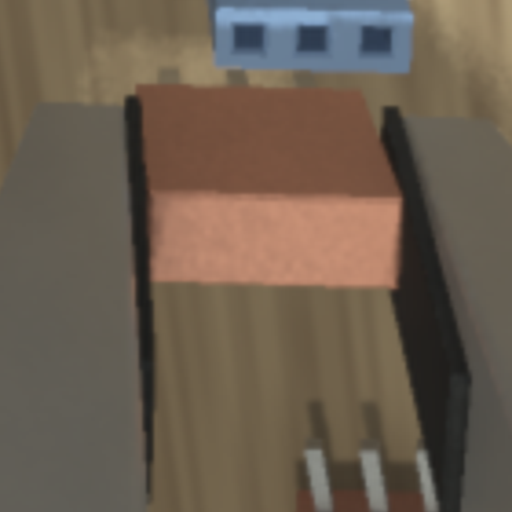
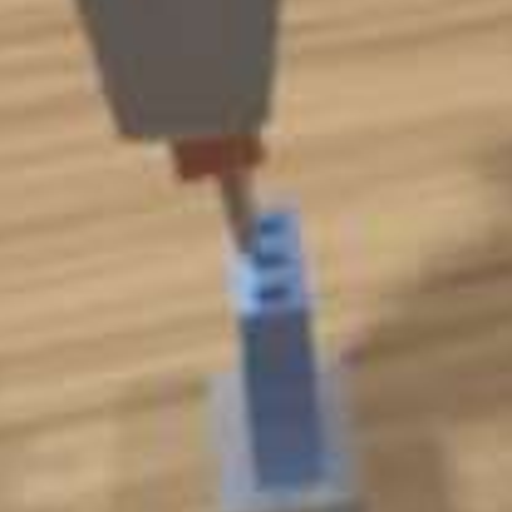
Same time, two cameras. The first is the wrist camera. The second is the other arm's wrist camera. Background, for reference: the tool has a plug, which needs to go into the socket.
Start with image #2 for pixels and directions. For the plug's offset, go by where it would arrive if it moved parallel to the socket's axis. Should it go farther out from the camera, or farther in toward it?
Farther out from the camera, 6.8 mm.
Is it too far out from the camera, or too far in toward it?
Too far in toward the camera, 6.8 mm.
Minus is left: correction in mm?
1.3 mm
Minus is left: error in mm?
-1.3 mm
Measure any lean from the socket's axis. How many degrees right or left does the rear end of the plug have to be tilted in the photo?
9.1° right.
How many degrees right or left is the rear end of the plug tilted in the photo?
9.1° left.
